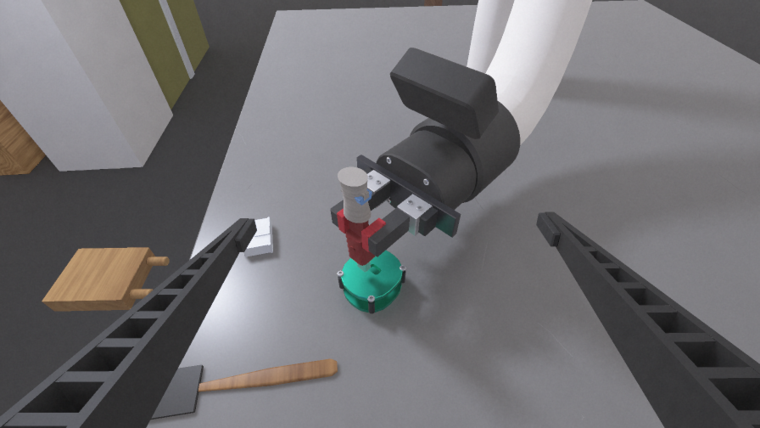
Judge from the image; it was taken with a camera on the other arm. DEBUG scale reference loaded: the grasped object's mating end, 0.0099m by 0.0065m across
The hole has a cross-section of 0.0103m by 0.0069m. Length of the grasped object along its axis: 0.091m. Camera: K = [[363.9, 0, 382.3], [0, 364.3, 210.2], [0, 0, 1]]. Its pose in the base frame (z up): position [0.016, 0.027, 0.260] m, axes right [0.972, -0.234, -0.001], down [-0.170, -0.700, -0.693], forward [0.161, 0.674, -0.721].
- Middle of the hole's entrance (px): (374, 269)
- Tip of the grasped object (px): (364, 268)
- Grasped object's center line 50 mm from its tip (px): (358, 224)
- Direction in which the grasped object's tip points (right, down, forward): [0.04, 0.70, 0.71]
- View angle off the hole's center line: 35°
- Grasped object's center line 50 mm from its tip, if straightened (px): (361, 224)
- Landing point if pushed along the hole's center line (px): (364, 274)
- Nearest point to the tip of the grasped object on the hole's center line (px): (374, 262)

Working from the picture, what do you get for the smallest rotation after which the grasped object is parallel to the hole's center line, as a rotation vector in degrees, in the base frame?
[1, 2, 0]

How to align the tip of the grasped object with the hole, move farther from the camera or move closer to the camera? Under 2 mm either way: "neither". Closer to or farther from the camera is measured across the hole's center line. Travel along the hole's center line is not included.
Farther

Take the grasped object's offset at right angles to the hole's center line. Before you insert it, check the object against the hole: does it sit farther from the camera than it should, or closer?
Closer

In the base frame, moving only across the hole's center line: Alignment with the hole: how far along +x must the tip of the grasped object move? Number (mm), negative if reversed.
8

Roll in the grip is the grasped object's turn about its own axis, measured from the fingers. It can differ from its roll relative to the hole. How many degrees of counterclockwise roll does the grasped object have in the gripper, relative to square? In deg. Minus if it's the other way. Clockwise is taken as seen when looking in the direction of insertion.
0

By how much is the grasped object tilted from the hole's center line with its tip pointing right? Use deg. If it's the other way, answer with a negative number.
2

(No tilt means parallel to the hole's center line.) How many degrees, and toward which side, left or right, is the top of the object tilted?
2 degrees, left

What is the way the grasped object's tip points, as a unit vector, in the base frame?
[0.03, -0.02, -1.00]

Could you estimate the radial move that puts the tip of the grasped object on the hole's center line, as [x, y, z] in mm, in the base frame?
[8.5, 3.2, 0.0]
